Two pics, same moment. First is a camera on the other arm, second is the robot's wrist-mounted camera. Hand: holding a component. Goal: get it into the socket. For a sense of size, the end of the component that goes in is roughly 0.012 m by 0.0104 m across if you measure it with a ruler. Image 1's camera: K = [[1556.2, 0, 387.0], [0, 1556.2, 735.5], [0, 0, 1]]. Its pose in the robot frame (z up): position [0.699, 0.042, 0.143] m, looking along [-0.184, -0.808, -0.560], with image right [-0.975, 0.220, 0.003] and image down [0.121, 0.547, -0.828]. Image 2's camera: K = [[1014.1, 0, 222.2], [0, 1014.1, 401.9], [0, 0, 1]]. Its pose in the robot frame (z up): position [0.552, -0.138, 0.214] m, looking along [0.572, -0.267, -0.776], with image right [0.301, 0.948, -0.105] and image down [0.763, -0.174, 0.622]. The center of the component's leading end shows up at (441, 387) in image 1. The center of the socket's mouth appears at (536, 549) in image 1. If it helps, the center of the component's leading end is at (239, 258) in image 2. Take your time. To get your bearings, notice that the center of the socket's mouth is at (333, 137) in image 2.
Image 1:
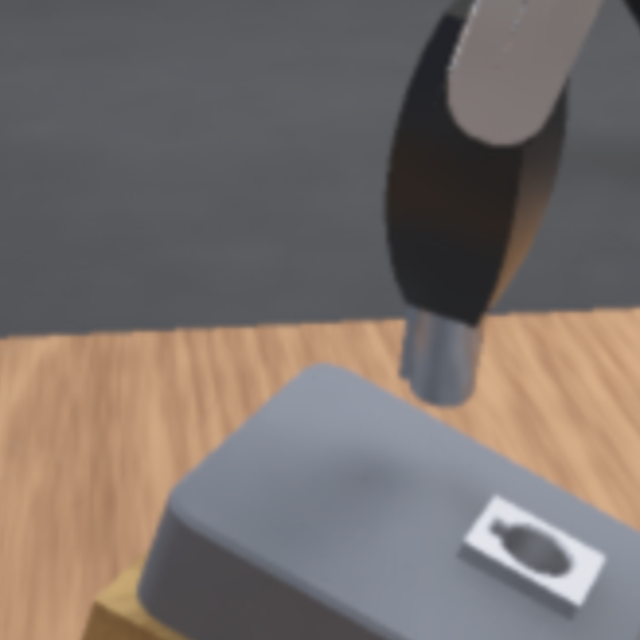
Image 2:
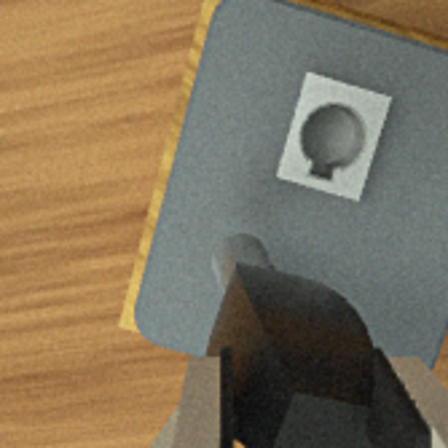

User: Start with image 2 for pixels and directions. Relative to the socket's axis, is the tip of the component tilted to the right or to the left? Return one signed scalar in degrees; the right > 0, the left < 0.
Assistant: -9.7

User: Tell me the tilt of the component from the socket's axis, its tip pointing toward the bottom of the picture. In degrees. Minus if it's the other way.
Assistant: -14.6

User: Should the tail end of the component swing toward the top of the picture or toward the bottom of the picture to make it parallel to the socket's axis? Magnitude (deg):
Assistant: 14.6° up

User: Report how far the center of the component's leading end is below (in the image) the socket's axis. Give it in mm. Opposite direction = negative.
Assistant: 21.3

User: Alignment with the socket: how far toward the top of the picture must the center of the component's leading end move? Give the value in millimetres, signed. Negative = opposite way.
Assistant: 21.3
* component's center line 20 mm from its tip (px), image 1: (458, 277)
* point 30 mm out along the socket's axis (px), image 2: (353, 145)
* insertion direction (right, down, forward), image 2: [0.00, -0.29, 0.96]
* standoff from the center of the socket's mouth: 10.2 mm
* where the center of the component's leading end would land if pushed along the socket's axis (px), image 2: (238, 250)
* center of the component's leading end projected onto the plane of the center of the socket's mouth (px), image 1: (416, 441)
